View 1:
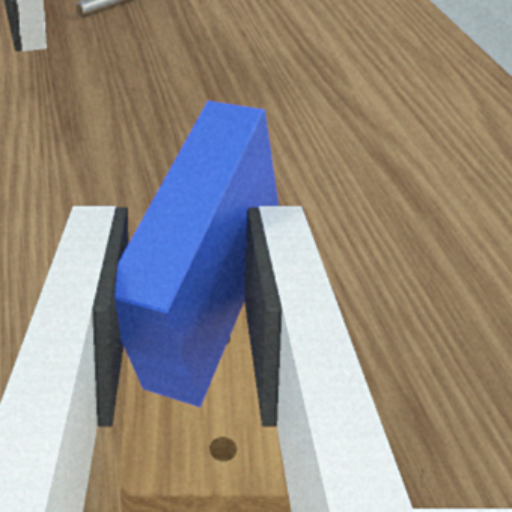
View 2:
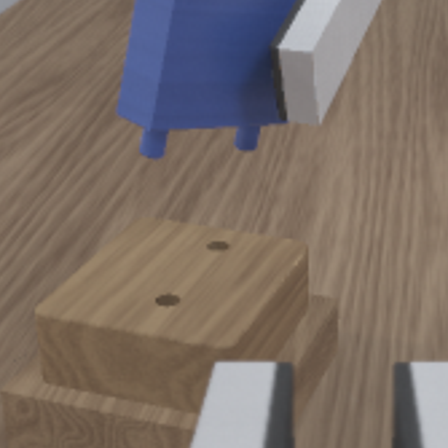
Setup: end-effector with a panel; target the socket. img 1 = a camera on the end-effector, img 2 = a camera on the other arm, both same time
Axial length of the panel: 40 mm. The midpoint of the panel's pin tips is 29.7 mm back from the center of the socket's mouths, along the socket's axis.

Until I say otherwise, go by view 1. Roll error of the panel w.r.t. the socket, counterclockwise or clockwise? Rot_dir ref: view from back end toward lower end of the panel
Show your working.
Across its lower end, its midline runs from [210, 315] to [235, 322]
Matched to the socket, that would run from [209, 320] to [235, 317]
So it's rolled about 24° clockwise
Answer: clockwise
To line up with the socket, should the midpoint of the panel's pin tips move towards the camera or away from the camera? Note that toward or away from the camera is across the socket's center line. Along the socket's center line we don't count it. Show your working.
View 1: lower end at [222, 318], socket at [220, 389]
View 2: lower end at [200, 152], socket at [194, 271]
Let g be the gap along the axis, d the offset away from view 1's camera, and s the offset to the right in view 1
s ≈ -0.2 mm
In view 1 it looks 13.9 mm out along the axis: 0.6 g + 0.8 d = 13.9
In view 2 it looks 28.4 mm out along the axis: 0.89 g - 0.4 d + 0.22 s = 28.4
Solving: g = 29.7 mm, d = -4.9 mm
Answer: away
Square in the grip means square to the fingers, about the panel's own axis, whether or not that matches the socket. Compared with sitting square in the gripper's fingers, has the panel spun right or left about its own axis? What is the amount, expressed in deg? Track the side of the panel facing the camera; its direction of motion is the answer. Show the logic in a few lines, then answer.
Across its lower end, its midline runs from [210, 315] to [235, 322]
Square in the fingers, that would run from [209, 320] to [235, 317]
So it's rolled about 23° left
Answer: left, 23 degrees
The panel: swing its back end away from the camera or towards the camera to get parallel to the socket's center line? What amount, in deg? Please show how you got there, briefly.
If it were straight, the panel would be seen about 42° from end-on
It's seen about 33° from end-on
Its back end leans 42 - 33 = 9° towards the camera, so its lower end points away from the camera
Answer: away, 9 degrees
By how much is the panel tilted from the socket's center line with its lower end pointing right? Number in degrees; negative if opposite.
9
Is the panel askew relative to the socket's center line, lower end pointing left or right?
right
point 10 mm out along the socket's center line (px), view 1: [221, 361]
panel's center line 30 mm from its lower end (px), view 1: [198, 227]
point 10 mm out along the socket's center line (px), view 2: [192, 235]
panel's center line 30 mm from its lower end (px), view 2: [225, 27]
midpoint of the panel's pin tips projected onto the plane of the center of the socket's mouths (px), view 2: [204, 263]
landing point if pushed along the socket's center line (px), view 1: [219, 407]
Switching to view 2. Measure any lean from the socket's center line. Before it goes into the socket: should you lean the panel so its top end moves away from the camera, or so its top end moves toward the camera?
toward
